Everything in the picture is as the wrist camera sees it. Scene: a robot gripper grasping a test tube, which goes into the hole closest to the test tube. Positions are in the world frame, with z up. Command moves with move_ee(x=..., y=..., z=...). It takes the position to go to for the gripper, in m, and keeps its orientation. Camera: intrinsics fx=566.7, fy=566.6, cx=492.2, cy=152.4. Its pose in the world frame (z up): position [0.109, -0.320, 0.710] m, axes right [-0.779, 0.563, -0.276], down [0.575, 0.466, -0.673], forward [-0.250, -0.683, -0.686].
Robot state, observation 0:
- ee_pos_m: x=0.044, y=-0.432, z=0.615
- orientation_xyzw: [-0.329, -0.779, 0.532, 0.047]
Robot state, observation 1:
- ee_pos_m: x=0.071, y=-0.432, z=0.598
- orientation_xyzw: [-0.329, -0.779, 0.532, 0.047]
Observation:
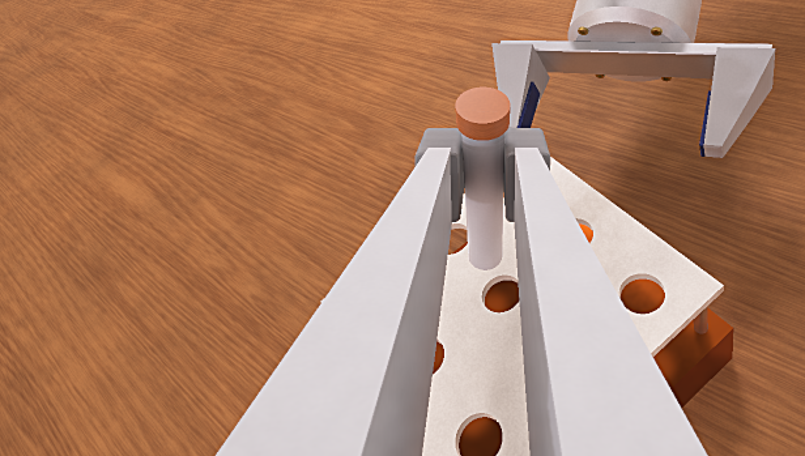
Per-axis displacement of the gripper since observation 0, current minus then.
x=0.027, y=0.000, z=-0.017
